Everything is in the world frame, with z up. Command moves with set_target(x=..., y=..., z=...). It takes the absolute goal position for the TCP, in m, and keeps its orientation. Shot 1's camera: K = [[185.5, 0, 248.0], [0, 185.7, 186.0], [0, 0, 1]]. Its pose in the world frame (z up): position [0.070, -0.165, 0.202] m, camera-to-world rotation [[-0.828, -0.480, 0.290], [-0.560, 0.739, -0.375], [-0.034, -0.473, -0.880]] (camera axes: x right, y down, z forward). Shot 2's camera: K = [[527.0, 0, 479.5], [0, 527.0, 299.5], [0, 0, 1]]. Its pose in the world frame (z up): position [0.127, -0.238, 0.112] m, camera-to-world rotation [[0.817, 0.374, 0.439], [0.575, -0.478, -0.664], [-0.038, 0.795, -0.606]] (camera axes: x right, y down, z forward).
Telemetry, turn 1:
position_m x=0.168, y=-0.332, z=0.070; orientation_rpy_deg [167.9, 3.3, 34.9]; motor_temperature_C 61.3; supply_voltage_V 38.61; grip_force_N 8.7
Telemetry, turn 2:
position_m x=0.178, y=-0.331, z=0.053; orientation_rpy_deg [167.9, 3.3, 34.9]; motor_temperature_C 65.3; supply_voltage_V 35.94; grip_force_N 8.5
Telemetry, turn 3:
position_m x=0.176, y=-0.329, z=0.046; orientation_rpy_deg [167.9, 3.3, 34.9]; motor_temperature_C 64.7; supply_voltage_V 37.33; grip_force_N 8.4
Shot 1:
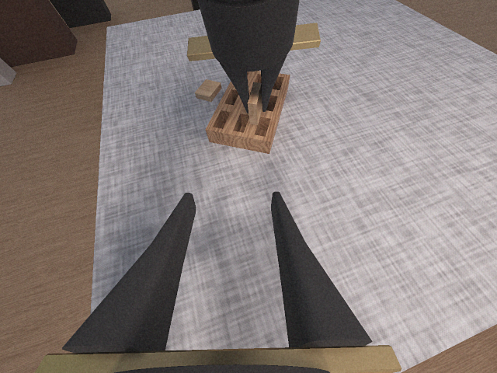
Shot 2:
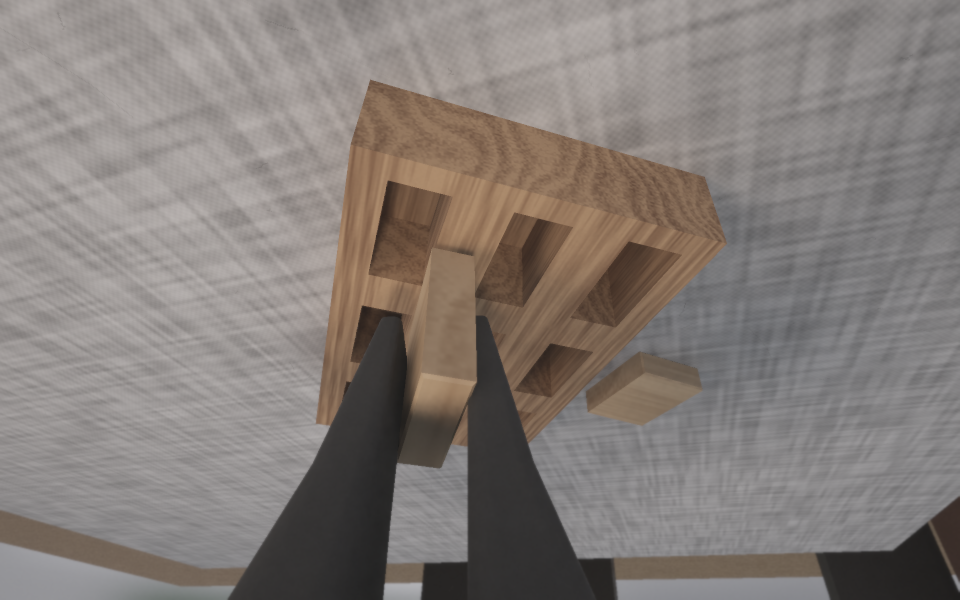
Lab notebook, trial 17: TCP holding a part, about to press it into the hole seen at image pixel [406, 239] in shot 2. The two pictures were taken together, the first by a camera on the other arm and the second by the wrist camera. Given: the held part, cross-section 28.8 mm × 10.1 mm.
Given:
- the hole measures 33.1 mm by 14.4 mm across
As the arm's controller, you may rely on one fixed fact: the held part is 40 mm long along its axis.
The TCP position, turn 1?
x=0.168, y=-0.332, z=0.070
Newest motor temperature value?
64.7 C
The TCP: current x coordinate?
0.176
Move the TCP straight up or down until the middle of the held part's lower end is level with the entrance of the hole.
set_target(x=0.176, y=-0.329, z=0.039)
